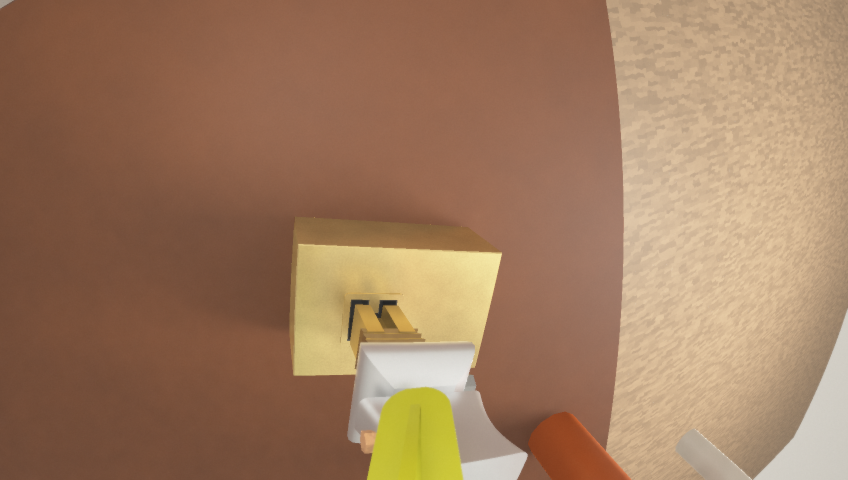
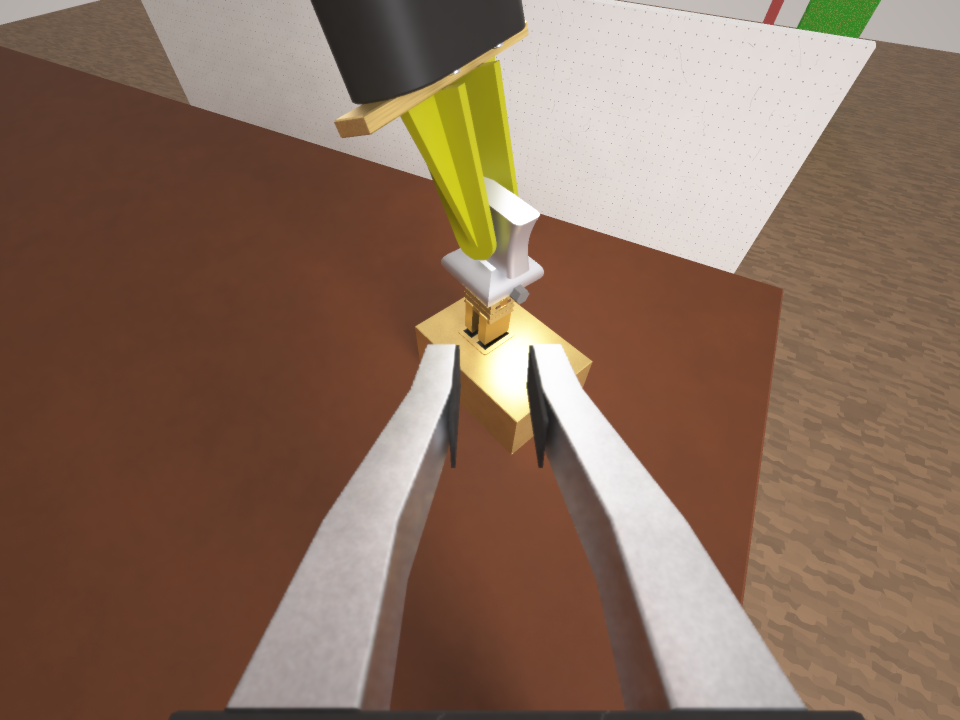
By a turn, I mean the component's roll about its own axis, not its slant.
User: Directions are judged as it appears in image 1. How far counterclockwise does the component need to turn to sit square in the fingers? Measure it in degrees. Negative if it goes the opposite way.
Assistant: 21
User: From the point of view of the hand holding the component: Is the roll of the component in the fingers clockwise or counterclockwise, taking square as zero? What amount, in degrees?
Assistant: clockwise, 21°
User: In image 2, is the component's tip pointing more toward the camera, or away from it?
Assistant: away
